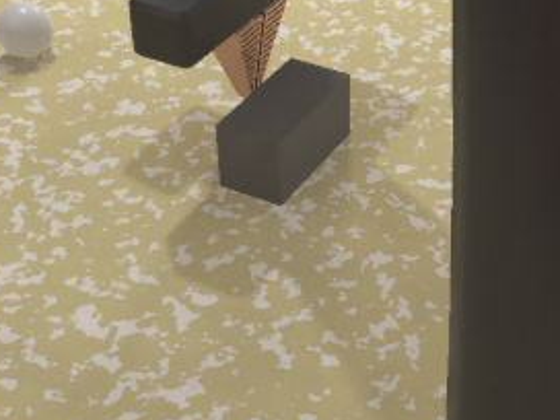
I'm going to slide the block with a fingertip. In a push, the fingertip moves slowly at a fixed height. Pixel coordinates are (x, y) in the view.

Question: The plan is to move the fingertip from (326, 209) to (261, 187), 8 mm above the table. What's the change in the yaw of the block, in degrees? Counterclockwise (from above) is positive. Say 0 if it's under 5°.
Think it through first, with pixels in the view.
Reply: In the view, it goes mostly left.
The center of mass is at (286, 129). Projected to the push's height, it's at (286, 147).
The push's line passes below the center of mass.
Pushing left, below the center of mass, turns it clockwise.
Answer: -22
